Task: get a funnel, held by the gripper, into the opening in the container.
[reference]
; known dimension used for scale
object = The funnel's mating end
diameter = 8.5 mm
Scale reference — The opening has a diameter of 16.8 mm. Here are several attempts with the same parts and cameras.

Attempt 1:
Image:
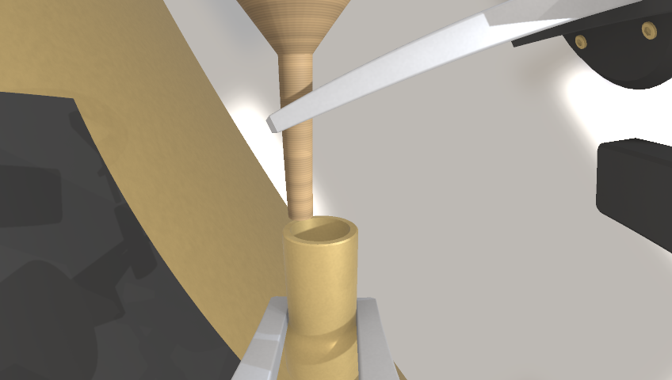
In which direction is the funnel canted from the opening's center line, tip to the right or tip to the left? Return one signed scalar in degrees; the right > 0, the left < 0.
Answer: 0
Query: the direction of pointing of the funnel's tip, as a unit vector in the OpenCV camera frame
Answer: [0.01, 0.94, 0.35]

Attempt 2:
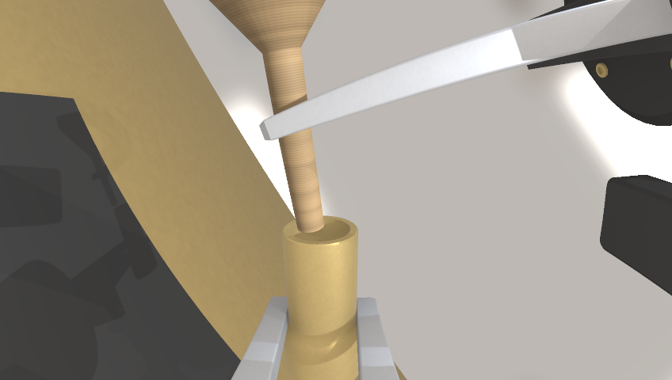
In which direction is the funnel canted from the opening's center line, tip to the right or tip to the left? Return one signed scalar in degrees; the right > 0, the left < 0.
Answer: +7
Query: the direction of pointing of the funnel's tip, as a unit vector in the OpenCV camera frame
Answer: [0.13, 0.92, 0.37]
